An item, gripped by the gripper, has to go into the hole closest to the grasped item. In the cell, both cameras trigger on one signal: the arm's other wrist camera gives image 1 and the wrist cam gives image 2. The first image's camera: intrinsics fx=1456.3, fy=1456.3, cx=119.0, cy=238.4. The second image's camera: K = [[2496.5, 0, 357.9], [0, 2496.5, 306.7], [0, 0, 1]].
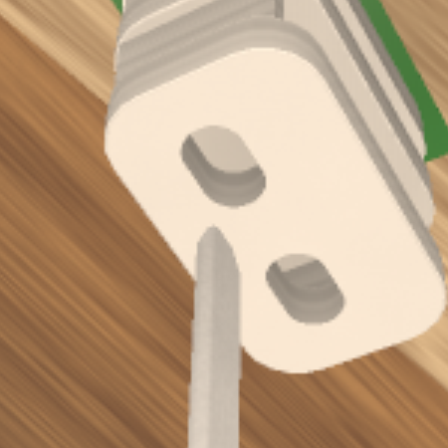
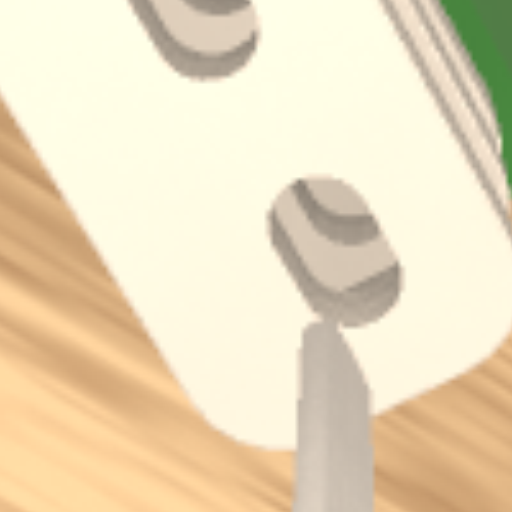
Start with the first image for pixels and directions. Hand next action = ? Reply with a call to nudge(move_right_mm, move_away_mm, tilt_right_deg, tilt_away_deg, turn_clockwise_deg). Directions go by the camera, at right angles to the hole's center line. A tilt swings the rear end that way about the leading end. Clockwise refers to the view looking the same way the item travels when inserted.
nudge(0.3, 1.4, 0, 0, 0)
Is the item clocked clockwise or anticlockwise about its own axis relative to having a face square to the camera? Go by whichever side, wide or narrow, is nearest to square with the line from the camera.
Anticlockwise
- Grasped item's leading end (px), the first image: [219, 240]
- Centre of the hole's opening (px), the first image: [223, 167]
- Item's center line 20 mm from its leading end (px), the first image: [216, 354]
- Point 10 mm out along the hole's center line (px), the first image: [222, 215]
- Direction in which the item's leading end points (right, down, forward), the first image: [0.07, -0.65, 0.76]
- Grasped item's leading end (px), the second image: [337, 346]
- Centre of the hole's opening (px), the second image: [335, 252]
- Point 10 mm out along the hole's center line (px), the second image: [334, 297]
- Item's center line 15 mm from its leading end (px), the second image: [335, 428]
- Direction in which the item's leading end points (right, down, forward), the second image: [0.00, -0.38, 0.92]
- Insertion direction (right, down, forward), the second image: [0.00, -0.38, 0.92]
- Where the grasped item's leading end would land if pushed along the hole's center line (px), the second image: [338, 267]
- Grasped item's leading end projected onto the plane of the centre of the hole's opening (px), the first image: [221, 159]
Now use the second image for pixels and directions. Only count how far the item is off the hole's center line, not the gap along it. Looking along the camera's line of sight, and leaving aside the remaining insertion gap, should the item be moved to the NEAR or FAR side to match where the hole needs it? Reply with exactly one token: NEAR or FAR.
NEAR
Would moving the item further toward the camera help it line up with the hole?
Yes
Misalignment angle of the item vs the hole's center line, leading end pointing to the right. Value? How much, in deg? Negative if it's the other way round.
0
